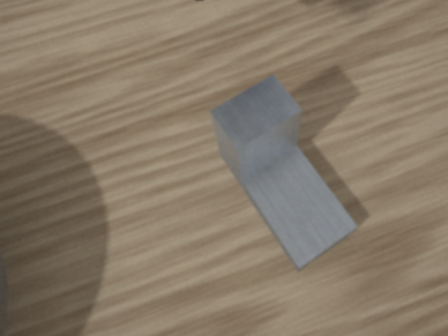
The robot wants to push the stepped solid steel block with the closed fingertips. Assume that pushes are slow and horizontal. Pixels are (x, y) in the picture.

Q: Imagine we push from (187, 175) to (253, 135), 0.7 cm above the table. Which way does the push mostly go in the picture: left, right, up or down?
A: right

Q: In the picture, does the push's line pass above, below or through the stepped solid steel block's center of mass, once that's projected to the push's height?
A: Above it

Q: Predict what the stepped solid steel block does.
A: It slides, and turns clockwise by about 30° (seen from above).
